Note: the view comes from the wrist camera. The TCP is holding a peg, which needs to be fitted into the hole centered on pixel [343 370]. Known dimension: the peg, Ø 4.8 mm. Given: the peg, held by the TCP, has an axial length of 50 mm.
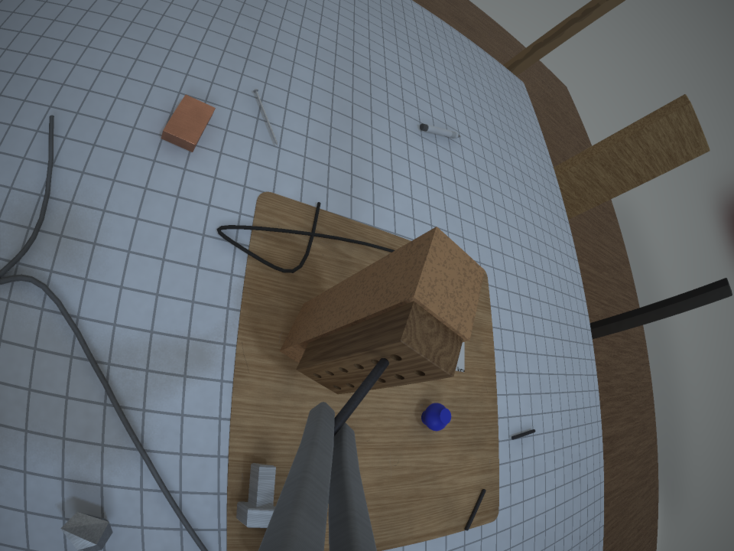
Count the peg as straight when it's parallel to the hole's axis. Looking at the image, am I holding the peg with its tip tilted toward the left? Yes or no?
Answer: No
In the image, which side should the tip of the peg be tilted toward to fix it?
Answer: Left
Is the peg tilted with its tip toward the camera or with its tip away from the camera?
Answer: It's tilted 7° with its tip away from the camera.
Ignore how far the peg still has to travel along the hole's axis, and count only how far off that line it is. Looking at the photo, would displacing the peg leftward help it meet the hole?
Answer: Yes
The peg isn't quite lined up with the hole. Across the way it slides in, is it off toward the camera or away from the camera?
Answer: toward
